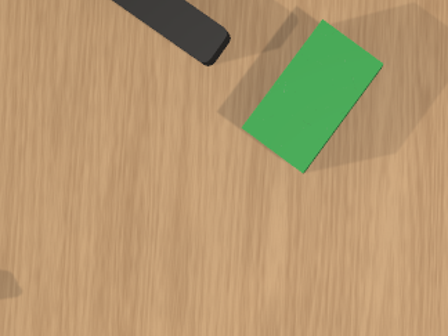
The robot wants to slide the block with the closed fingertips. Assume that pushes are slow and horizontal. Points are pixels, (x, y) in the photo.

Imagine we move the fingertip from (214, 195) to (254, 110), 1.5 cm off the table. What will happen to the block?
It slides, and turns clockwise by about 10° (seen from above).
